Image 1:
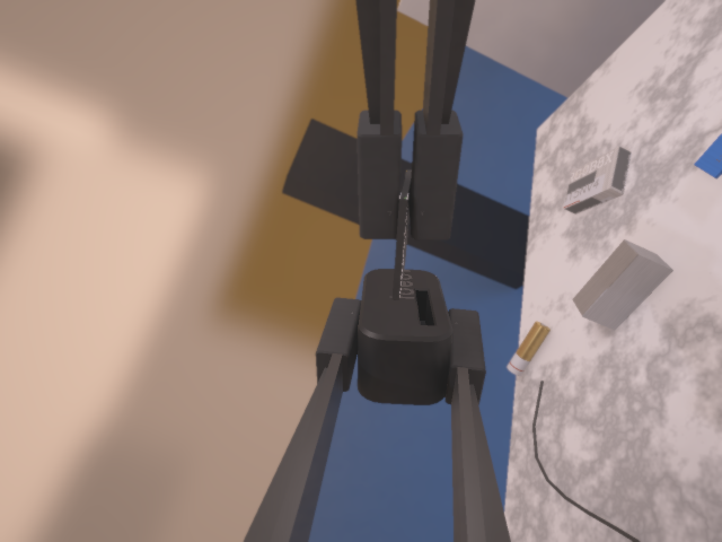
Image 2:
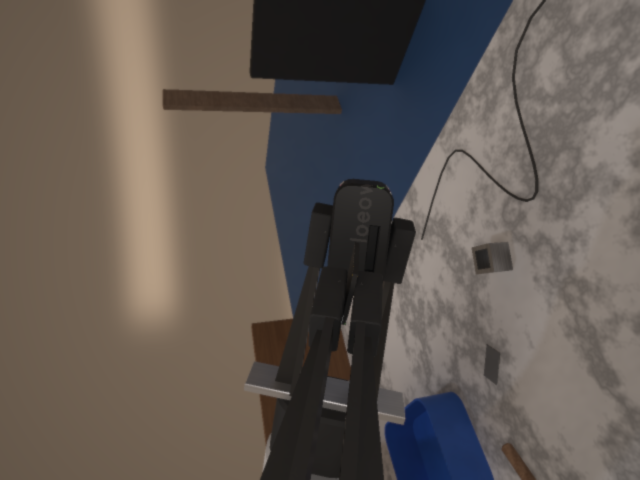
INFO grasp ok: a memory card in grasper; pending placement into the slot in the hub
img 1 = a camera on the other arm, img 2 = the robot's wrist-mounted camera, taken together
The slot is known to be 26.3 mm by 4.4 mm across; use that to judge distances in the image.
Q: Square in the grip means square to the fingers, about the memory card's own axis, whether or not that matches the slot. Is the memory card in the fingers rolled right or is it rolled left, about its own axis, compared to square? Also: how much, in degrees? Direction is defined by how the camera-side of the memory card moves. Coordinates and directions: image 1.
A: 6 degrees left
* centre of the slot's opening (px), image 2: x=371, y=252
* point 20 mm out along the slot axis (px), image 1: x=429, y=249
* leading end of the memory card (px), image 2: x=351, y=265
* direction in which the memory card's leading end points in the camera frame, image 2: [0.10, -0.38, 0.92]
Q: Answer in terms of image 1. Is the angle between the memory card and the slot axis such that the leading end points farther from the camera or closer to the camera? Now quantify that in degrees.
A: 8 degrees farther
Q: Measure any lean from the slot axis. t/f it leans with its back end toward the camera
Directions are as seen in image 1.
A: true
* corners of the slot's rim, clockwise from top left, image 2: x=370, y=226, x=379, y=227, x=373, y=278, x=364, y=277
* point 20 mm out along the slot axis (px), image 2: x=372, y=264
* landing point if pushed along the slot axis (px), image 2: x=352, y=258
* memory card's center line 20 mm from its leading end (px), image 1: x=403, y=222
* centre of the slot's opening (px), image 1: x=424, y=305
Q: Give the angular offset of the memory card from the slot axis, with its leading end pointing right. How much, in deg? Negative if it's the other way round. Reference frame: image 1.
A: -1
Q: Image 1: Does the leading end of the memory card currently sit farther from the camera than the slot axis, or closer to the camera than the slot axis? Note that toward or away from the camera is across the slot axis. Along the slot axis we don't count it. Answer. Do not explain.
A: closer
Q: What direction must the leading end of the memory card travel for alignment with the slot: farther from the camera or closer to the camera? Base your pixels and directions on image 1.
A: farther
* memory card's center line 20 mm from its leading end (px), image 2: x=350, y=285
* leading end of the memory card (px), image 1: x=399, y=279
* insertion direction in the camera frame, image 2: [0.11, -0.24, 0.96]
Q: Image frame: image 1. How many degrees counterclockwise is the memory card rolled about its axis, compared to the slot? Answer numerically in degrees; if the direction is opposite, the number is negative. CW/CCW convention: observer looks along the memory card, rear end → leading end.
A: -6
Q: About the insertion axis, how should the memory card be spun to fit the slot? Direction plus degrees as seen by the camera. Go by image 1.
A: CCW 6°
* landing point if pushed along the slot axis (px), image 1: x=397, y=310
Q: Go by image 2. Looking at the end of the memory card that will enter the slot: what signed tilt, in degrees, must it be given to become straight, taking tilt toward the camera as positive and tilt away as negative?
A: -9°
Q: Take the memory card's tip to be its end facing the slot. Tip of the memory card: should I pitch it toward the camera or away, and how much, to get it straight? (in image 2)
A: Away, 9°
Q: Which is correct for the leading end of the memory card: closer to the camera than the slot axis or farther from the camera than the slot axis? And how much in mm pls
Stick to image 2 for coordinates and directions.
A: 3.3 mm farther
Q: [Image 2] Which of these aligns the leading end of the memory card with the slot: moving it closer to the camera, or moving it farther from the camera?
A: closer
